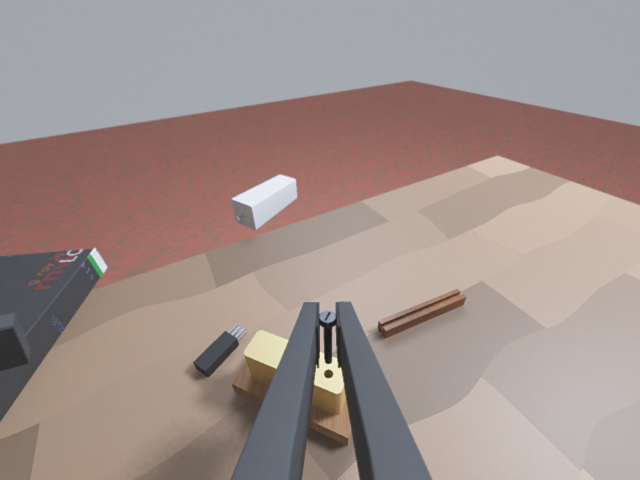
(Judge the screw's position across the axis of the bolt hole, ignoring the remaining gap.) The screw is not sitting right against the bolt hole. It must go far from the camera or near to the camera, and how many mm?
Far from the camera, by 2.0 mm.
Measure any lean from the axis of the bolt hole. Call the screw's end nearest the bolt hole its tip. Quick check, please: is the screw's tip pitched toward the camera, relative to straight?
Yes
